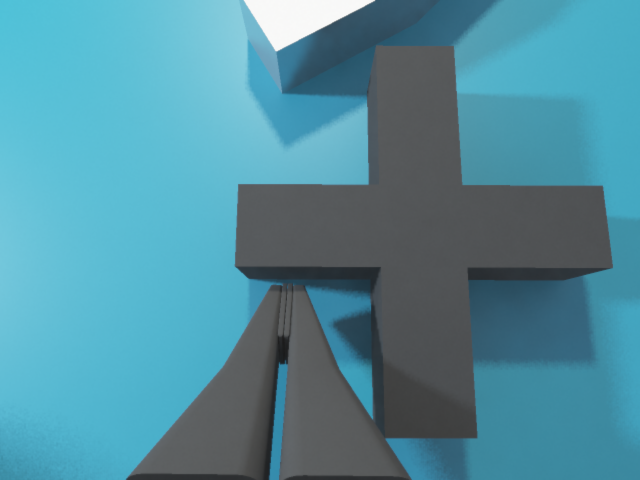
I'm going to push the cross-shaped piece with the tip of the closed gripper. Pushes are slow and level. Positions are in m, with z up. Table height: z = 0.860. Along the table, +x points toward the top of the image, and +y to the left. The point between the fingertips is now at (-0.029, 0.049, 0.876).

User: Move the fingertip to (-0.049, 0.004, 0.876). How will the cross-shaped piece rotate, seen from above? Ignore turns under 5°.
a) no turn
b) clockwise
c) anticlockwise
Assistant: c

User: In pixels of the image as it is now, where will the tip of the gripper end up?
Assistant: (427, 359)

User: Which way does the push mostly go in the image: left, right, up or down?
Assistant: right

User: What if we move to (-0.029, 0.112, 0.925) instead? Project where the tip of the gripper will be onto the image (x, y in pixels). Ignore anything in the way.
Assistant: (11, 279)

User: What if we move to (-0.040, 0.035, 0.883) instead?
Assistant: (332, 331)

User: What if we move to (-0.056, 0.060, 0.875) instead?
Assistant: (253, 379)

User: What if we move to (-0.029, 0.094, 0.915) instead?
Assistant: (105, 284)
